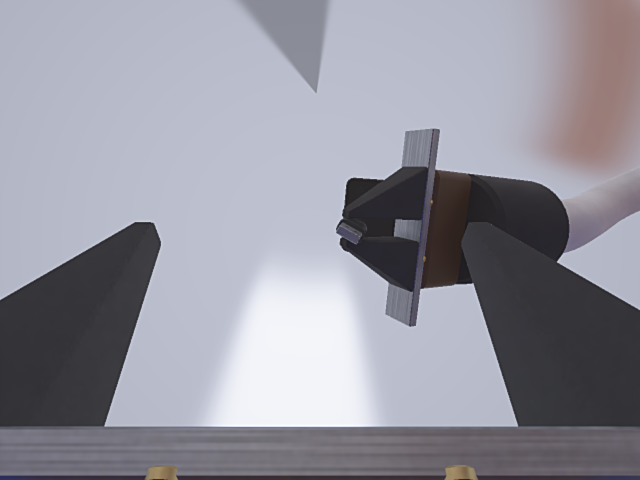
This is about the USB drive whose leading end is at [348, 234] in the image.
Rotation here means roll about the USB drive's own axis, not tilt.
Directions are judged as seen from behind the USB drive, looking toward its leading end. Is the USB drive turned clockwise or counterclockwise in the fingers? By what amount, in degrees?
Counterclockwise, 23.7°

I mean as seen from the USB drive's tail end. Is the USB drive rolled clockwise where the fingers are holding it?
No

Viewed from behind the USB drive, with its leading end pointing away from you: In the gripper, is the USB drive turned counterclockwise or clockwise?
Counterclockwise
